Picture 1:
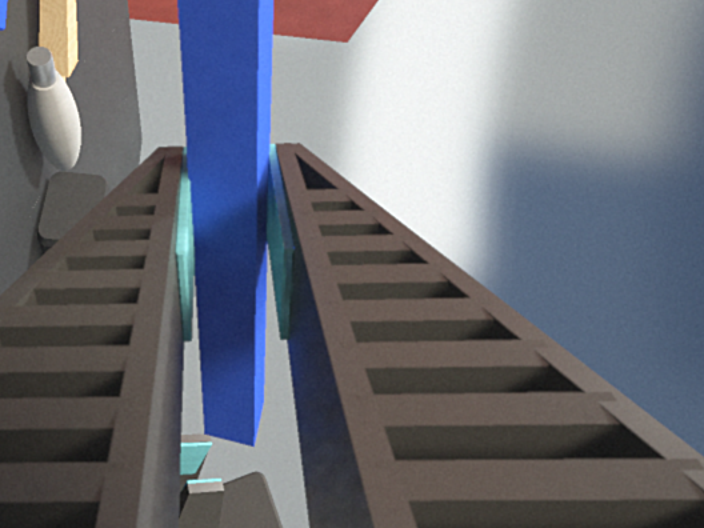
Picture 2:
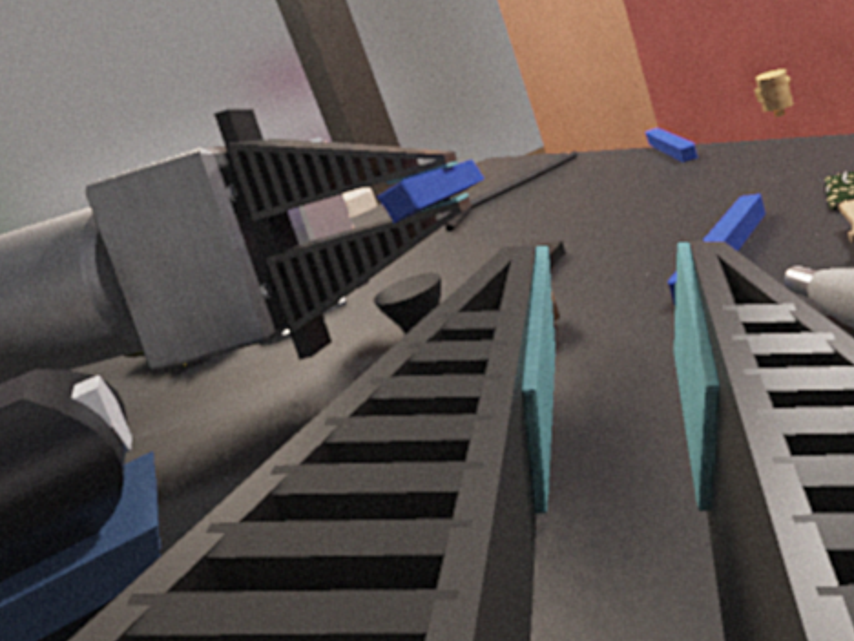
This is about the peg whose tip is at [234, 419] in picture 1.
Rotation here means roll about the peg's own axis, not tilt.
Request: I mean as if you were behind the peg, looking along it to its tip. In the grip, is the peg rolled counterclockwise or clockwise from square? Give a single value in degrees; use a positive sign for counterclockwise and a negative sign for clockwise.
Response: -15
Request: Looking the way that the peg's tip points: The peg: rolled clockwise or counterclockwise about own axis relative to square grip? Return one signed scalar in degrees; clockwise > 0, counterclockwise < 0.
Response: 15
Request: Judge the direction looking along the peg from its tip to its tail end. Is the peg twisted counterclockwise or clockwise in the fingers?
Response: counterclockwise
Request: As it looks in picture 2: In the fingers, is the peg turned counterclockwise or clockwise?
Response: counterclockwise
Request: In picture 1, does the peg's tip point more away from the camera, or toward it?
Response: away
